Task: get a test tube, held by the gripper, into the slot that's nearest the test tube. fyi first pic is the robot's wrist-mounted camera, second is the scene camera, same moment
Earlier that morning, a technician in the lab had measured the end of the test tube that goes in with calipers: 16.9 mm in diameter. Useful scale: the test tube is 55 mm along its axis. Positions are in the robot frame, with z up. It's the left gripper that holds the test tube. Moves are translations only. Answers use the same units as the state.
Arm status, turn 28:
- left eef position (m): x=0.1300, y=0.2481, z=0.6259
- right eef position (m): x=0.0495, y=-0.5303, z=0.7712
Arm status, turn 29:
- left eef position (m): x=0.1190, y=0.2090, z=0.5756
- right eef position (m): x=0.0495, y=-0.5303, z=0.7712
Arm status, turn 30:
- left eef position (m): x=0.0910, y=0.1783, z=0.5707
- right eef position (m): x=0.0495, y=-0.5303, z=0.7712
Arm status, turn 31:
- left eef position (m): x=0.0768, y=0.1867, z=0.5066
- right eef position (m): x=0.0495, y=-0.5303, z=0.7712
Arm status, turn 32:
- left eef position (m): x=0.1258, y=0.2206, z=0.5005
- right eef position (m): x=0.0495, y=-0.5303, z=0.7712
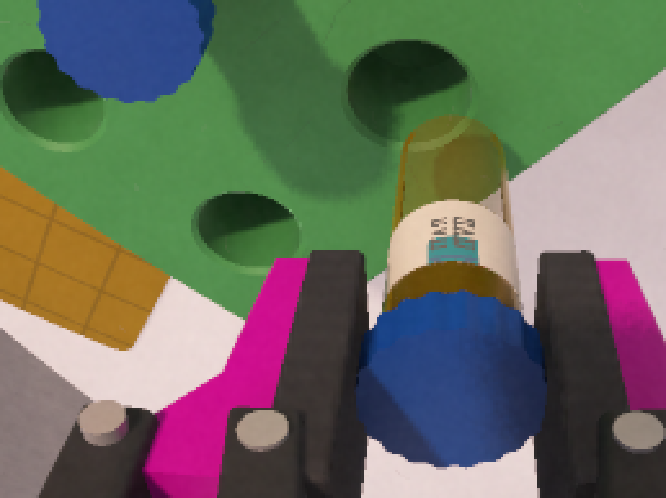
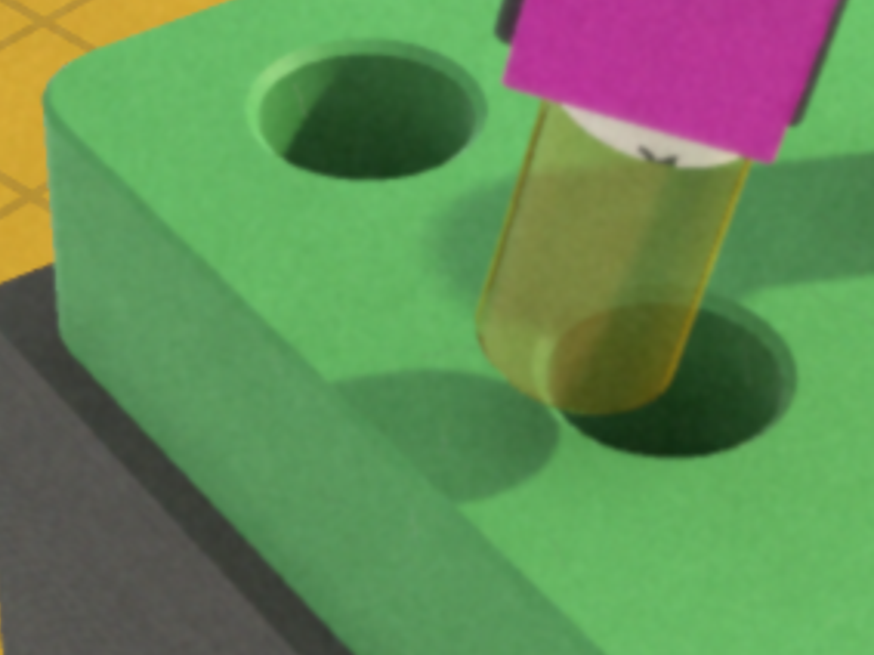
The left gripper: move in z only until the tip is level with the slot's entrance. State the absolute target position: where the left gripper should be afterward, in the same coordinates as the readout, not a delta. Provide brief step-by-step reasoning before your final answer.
Now at x=0.1258, y=0.2206, z=0.5005
Move by x=0.0000, y=0.0000, z=-0.0071
x: 0.1258 + 0.0000 = 0.1258
y: 0.2206 + 0.0000 = 0.2206
z: 0.5005 - 0.0071 = 0.4934
Final answer: x=0.1258, y=0.2206, z=0.4934
